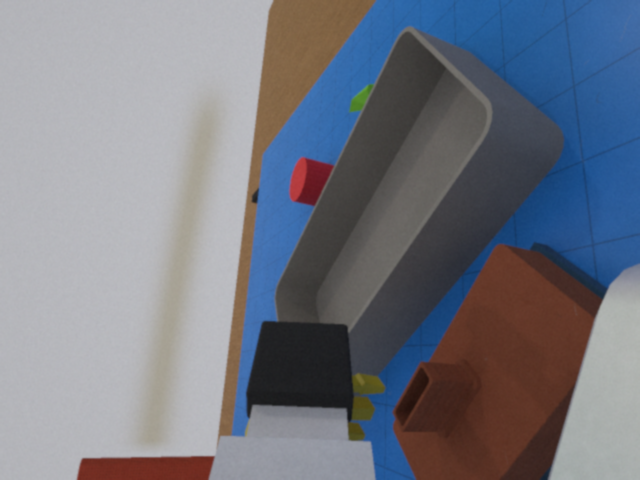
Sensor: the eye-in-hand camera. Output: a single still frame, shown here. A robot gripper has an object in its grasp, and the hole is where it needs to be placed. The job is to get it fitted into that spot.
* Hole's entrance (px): x=411, y=397
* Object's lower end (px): x=370, y=408
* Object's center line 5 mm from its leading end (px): x=356, y=408
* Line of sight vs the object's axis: 56.6°
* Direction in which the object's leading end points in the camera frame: [0.89, 0.17, 0.42]
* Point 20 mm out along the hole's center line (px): x=364, y=395
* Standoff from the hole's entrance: 25 mm
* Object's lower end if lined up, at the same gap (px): x=351, y=394
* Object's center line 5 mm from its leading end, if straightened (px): x=356, y=408
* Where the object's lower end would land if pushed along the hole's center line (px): x=433, y=410

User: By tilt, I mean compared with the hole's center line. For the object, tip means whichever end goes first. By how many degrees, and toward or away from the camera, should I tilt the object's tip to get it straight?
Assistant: 2.5 degrees, toward the camera.

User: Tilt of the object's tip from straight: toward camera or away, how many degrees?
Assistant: Away, 2.5°

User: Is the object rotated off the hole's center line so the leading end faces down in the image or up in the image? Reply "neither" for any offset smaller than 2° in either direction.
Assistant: neither

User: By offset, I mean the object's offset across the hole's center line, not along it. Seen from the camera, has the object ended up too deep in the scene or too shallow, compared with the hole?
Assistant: Too shallow

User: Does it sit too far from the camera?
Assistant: No.

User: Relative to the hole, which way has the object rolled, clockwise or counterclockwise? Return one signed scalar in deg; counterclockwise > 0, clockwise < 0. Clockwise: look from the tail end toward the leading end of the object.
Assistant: 8.1

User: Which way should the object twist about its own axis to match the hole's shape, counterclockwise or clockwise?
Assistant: Clockwise
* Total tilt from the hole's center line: 2.6°
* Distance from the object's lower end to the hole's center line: 13 mm
